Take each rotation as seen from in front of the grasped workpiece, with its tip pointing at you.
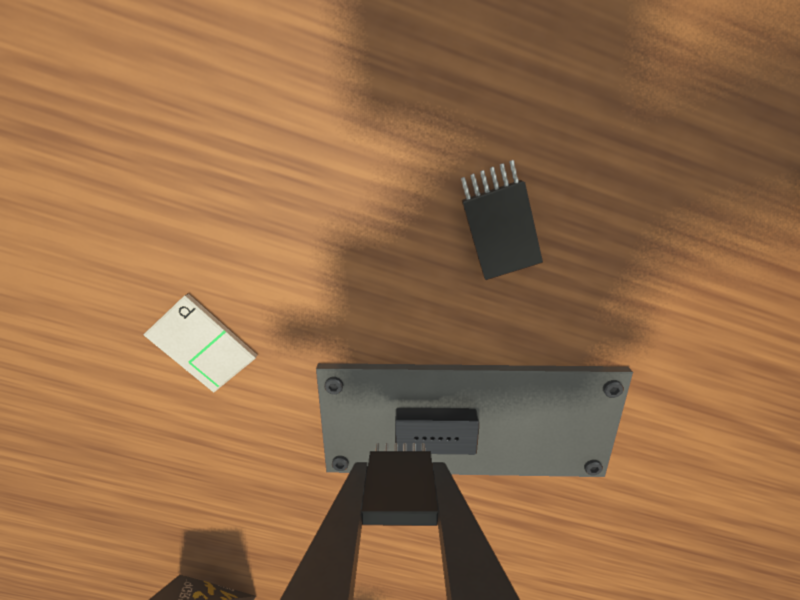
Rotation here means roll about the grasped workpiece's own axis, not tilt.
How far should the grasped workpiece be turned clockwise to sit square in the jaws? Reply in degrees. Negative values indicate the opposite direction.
0
